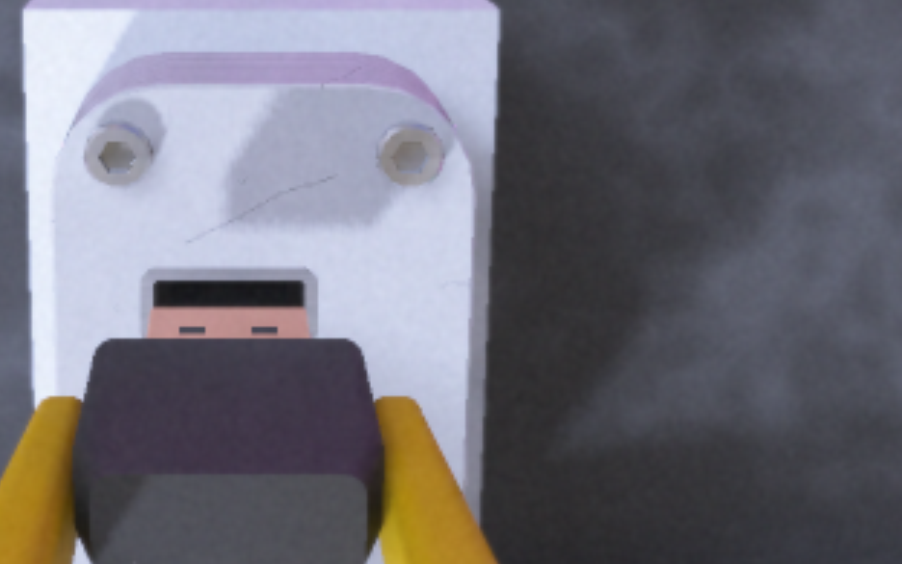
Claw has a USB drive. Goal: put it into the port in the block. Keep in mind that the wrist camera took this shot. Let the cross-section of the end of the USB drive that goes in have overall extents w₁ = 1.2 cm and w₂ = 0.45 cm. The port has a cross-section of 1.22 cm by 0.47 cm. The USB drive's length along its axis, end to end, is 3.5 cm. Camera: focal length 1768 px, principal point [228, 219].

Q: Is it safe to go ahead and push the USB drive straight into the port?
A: Yes. It's lined up and straight, so guide it straight in.
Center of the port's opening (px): [229, 308]
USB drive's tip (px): [228, 334]
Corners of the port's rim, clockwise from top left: [153, 280], [305, 280], [304, 335], [153, 335]
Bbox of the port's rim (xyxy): [153, 280, 305, 335]
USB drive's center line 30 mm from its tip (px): [228, 491]
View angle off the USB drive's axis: 18°
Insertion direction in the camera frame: [0.00, -0.25, 0.97]
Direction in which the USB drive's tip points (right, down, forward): [0.00, -0.25, 0.97]
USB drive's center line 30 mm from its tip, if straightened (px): [227, 491]
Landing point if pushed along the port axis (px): [228, 308]
